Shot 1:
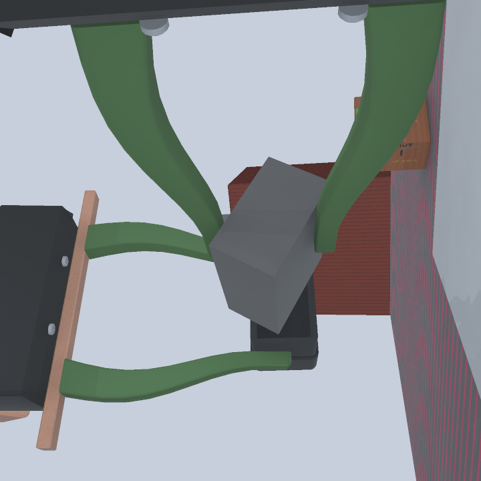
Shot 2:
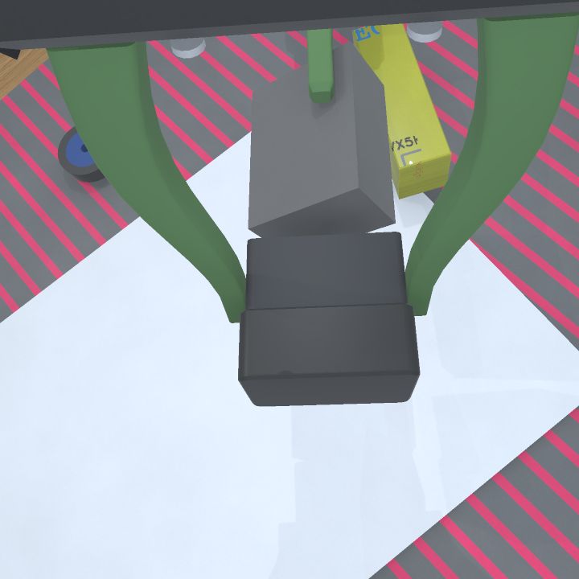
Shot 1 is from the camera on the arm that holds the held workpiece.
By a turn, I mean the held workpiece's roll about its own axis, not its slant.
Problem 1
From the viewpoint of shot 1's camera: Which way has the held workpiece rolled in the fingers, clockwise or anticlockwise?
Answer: Clockwise

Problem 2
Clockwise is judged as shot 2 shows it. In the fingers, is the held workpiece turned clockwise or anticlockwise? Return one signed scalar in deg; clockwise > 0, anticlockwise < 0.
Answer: -30

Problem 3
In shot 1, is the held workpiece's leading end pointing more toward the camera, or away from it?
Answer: Away
